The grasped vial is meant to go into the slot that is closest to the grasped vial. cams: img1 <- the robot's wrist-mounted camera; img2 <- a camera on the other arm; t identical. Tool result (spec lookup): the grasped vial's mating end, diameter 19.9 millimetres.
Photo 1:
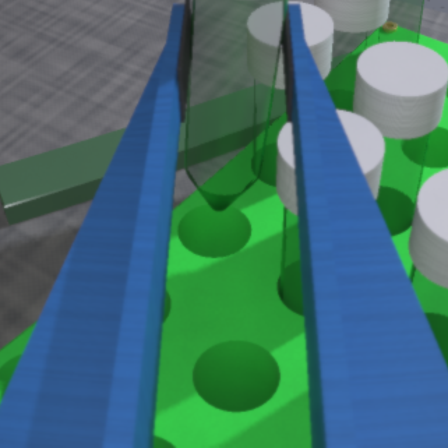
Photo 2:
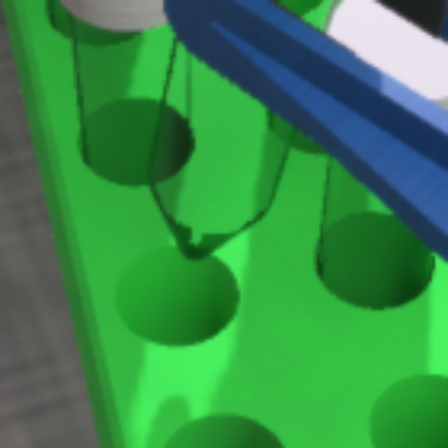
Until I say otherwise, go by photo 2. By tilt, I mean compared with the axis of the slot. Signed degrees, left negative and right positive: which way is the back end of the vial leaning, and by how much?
+9°
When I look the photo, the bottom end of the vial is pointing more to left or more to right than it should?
left
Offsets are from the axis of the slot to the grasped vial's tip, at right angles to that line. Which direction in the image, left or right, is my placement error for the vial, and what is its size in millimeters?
Right, 2.9 mm
